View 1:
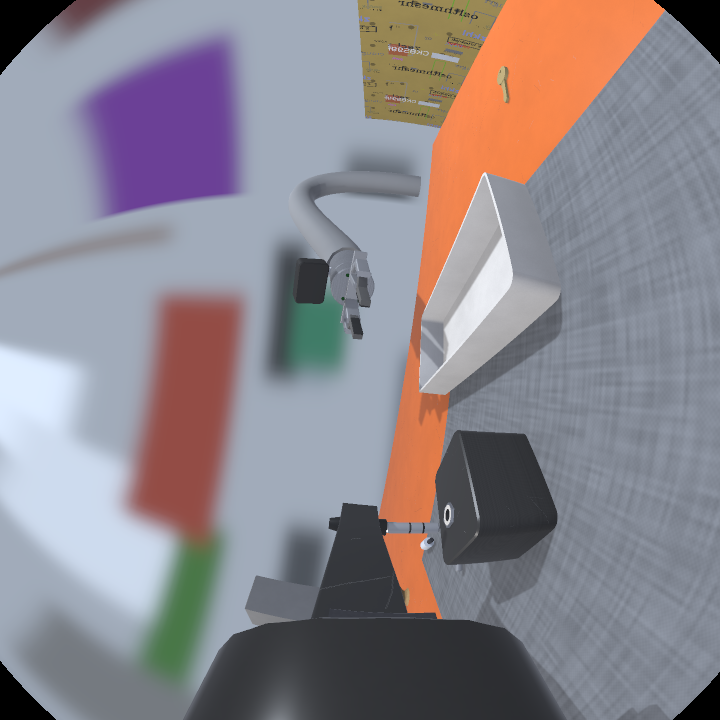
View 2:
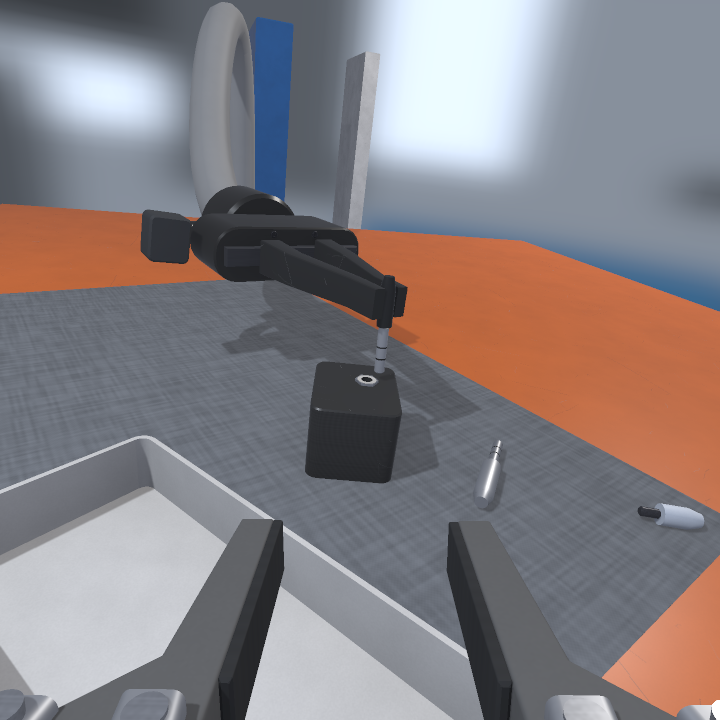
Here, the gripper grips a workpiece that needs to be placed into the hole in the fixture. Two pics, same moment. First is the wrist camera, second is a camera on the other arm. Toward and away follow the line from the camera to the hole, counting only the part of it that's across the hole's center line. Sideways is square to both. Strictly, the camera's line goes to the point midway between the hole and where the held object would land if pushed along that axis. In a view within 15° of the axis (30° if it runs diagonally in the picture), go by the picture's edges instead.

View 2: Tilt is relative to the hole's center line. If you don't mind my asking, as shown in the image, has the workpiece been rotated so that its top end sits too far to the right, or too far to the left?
Its top end sits 2° too far to the left.

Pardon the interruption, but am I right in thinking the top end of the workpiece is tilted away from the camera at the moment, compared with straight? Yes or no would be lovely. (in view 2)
Yes

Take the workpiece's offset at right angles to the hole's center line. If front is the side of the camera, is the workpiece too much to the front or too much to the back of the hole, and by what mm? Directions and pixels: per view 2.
Too much to the back, 5 mm.

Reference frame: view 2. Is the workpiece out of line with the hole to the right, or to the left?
right

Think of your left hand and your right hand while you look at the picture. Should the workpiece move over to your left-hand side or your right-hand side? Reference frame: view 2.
It should move over to the left-hand side.
